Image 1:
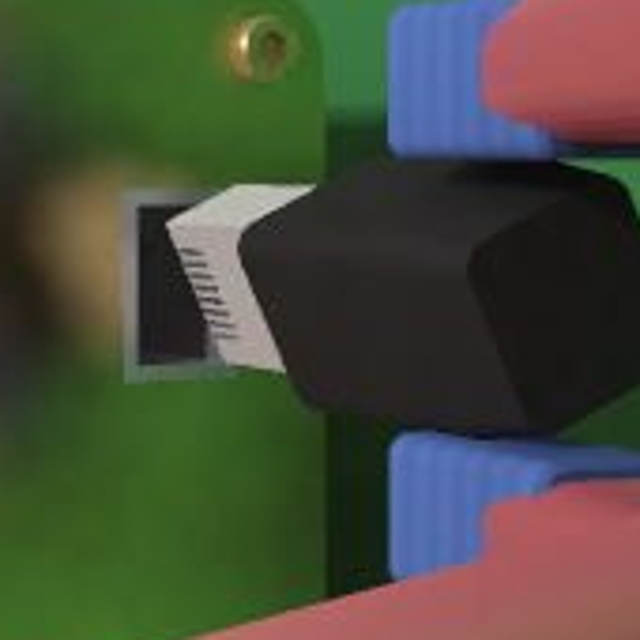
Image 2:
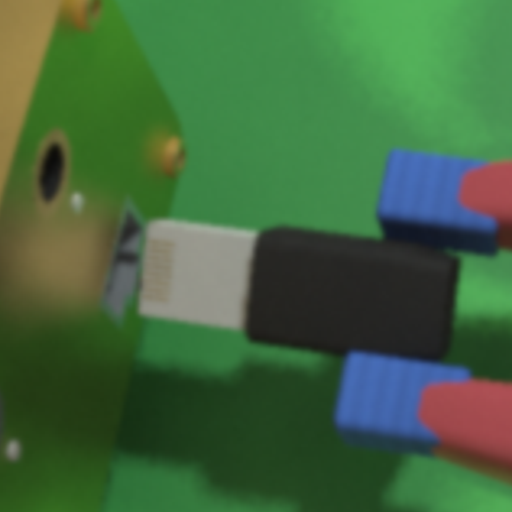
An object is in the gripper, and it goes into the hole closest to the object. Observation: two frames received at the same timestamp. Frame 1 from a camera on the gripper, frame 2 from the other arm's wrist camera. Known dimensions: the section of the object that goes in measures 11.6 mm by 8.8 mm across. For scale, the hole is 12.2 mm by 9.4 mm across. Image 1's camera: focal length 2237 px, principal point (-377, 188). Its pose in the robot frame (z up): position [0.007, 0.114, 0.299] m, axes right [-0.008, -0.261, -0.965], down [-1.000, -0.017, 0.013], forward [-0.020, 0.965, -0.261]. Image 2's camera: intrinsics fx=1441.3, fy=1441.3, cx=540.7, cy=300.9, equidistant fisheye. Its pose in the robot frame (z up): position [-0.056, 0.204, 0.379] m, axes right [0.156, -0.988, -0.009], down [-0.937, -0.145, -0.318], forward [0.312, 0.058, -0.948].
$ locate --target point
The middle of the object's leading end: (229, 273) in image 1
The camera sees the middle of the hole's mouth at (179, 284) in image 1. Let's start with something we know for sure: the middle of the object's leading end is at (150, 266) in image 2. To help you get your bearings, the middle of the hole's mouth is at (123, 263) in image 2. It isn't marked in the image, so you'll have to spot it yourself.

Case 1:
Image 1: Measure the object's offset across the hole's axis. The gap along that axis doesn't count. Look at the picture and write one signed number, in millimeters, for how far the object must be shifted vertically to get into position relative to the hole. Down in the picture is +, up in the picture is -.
+1.3 mm
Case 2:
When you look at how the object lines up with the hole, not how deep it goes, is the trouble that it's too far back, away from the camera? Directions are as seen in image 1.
Yes
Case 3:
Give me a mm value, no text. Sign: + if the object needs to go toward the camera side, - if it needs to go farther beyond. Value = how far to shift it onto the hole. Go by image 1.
2.5
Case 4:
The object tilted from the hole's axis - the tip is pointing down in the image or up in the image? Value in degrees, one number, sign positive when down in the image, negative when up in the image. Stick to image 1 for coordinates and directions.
0
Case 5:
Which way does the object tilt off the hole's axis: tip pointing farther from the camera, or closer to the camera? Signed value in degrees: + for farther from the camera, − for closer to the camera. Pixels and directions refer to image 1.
0
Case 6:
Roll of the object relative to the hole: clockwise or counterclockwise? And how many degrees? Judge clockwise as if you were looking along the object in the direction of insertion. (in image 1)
25° counterclockwise
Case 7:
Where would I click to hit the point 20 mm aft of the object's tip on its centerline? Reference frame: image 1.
(386, 287)
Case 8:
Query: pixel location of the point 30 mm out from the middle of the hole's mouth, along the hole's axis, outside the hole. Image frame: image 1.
(417, 311)
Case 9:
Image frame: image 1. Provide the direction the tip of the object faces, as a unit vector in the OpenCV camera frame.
[-0.26, -0.01, 0.97]
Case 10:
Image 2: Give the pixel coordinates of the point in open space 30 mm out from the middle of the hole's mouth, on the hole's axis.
(353, 296)
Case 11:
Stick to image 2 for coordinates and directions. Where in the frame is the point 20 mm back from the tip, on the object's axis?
(300, 287)
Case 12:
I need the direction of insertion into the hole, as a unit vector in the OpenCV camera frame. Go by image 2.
[-0.99, -0.14, 0.06]
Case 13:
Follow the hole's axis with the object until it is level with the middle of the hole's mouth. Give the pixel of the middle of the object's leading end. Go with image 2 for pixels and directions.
(131, 263)
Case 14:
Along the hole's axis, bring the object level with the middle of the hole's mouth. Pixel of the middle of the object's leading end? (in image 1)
(210, 271)
